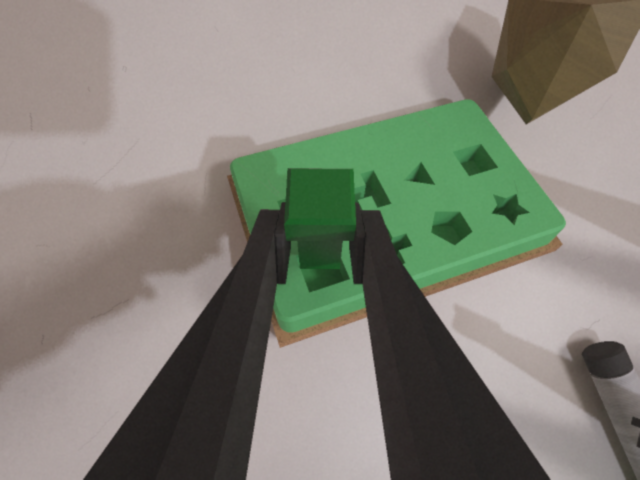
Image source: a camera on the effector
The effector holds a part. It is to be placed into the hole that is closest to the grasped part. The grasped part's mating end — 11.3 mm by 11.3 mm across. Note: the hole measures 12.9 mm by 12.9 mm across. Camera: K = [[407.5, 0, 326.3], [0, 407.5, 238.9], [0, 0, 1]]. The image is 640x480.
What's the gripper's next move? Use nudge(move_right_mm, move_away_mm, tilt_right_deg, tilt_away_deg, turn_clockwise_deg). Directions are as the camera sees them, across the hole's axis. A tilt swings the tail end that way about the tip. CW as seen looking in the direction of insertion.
nudge(0.8, -1.6, 0, 1, -20)
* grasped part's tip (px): x=320, y=251
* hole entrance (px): x=322, y=267
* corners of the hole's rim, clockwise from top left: x=295, y=255, x=335, y=243, x=350, y=279, x=309, y=292
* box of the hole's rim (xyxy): [295, 243, 350, 292]
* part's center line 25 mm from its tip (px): x=320, y=202
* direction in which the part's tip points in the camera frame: [-0.02, 0.49, 0.87]
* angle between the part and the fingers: 57°
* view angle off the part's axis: 28°
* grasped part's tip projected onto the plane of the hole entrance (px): x=319, y=262
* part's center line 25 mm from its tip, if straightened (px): x=320, y=201
